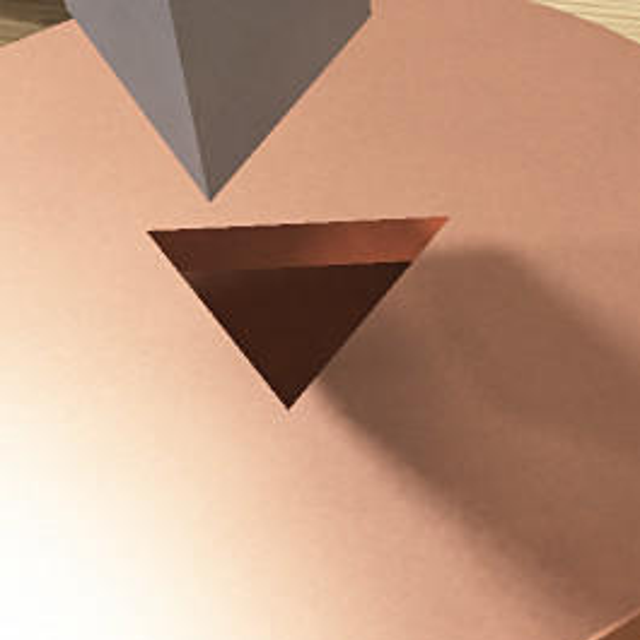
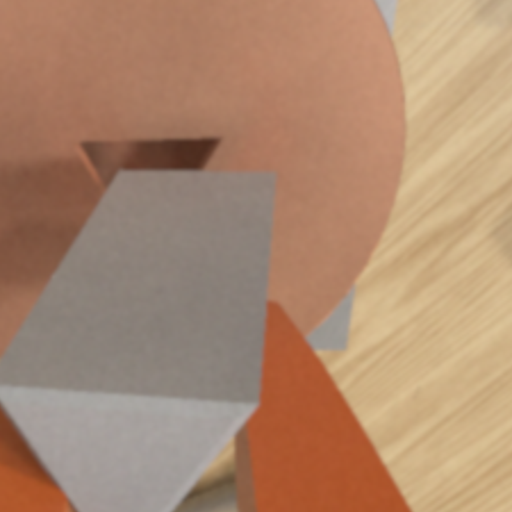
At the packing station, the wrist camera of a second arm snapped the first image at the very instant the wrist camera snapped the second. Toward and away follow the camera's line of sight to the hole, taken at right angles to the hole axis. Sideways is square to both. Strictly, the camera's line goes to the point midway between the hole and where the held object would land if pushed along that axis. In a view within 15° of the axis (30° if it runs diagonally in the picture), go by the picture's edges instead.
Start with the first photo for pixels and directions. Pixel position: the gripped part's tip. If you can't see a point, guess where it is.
(219, 82)
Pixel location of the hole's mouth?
(296, 282)
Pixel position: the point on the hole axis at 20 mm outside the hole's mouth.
(257, 127)
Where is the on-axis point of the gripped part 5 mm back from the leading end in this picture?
(212, 44)
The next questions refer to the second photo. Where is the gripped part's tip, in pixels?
(195, 213)
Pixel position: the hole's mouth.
(146, 183)
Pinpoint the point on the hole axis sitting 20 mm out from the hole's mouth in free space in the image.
(145, 213)
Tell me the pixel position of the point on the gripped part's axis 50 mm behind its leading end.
(159, 327)
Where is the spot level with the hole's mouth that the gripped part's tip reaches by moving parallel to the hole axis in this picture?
(191, 184)
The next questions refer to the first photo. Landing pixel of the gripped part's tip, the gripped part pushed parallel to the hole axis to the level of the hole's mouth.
(256, 228)
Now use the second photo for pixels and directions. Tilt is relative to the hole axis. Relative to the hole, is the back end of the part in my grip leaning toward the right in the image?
No
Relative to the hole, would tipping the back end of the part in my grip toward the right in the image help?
Yes
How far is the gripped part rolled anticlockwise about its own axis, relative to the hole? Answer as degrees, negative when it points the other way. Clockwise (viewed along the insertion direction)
0
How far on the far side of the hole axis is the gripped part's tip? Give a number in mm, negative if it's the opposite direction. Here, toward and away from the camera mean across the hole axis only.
1.2
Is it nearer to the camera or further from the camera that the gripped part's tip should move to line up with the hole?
nearer
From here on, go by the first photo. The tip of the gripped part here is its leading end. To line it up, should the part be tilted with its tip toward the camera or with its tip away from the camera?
Tilt it 8° with its tip toward the camera.
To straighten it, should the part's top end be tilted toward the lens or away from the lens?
Away from the lens, 8 degrees.
